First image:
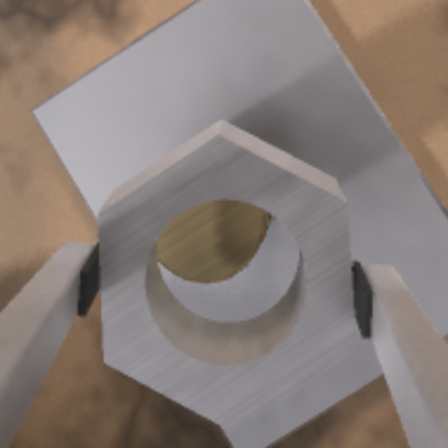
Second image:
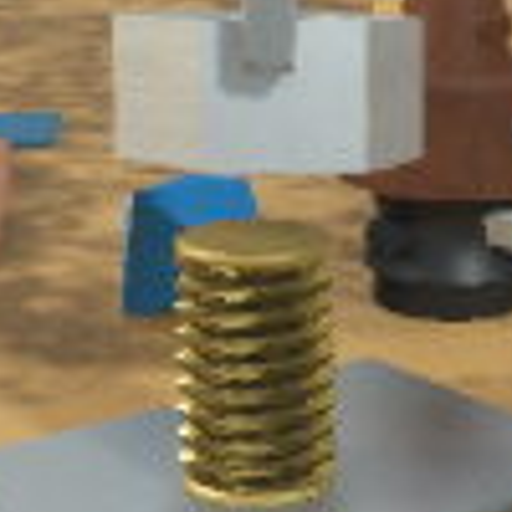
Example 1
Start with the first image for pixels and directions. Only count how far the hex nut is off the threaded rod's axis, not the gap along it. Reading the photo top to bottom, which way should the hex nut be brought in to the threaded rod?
Toward the top

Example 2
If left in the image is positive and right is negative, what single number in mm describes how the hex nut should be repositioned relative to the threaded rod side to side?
+6 mm

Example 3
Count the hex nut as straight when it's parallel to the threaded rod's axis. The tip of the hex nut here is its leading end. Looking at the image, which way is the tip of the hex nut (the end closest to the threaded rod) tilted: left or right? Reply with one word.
left

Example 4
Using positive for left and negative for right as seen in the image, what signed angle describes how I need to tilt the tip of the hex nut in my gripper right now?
-6°
